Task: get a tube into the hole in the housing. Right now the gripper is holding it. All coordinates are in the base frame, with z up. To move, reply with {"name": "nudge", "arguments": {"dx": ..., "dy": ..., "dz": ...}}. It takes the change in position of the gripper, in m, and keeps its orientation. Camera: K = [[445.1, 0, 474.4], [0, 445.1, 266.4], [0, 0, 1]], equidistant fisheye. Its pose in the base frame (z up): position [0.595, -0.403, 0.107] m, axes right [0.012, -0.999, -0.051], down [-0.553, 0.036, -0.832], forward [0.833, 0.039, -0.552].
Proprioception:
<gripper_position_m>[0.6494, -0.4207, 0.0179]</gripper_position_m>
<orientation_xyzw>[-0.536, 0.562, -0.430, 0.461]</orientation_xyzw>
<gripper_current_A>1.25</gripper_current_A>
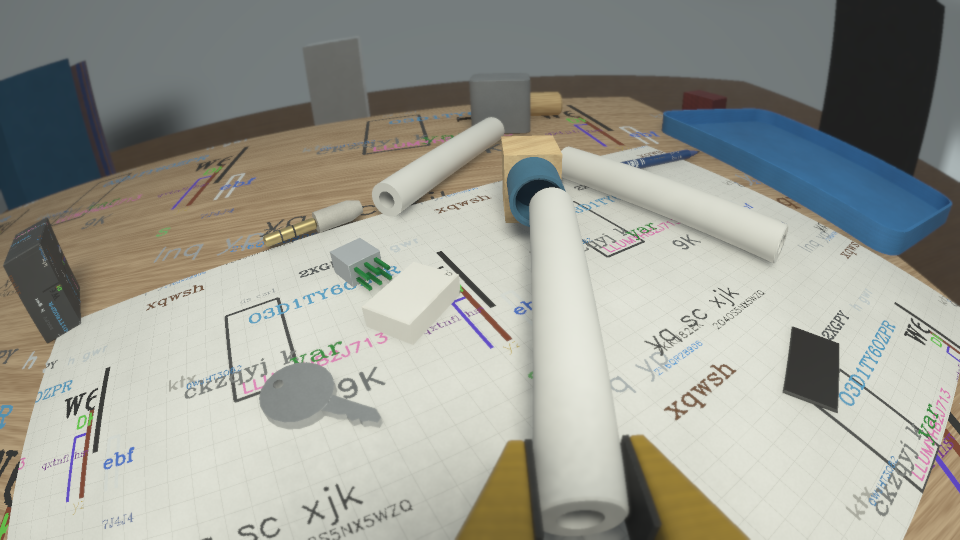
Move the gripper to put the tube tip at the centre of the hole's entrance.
{"name": "nudge", "arguments": {"dx": 0.0009, "dy": 0.0057, "dz": 0.0027}}
